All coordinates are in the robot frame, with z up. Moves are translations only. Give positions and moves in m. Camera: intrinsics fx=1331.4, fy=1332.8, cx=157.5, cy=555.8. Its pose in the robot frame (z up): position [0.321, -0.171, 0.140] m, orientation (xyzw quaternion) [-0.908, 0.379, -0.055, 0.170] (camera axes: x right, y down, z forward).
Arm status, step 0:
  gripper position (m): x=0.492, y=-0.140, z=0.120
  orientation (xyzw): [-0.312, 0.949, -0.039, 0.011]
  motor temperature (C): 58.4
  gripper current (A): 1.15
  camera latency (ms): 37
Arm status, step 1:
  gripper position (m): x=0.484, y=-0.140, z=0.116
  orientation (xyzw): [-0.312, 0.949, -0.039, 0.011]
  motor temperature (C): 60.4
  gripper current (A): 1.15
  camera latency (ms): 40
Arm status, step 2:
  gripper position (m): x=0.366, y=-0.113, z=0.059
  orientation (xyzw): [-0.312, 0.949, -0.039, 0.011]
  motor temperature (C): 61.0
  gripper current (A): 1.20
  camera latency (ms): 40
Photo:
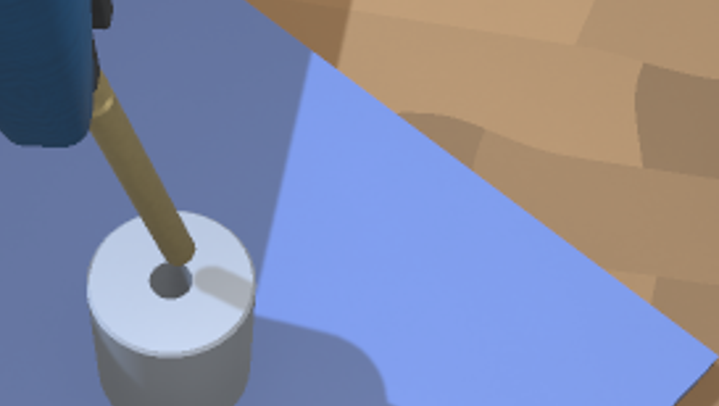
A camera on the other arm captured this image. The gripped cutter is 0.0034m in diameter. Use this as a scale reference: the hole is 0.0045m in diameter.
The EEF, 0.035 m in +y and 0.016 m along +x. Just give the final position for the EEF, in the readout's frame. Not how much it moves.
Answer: x=0.382, y=-0.078, z=0.059
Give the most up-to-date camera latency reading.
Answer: 40 ms
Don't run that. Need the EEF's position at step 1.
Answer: x=0.484, y=-0.140, z=0.116
